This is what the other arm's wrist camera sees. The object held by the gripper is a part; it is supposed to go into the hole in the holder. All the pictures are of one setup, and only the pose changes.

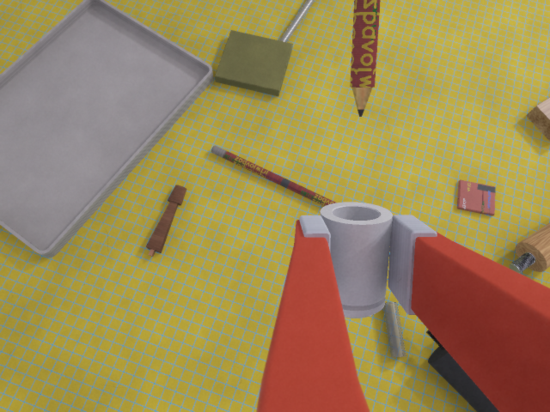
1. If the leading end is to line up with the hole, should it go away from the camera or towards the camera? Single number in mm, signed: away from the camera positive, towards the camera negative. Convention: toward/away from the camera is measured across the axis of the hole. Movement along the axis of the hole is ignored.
-1.8
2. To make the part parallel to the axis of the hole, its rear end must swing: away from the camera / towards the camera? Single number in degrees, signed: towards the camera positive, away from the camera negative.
0
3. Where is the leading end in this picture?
(360, 116)

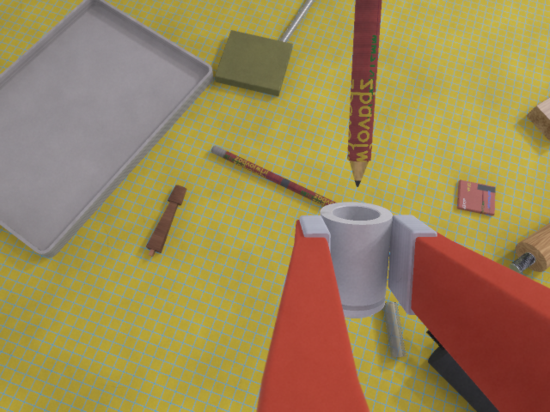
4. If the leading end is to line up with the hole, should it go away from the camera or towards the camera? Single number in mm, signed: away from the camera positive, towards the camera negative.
0.0
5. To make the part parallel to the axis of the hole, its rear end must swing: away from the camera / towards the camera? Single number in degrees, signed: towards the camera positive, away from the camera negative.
0
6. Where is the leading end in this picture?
(357, 186)
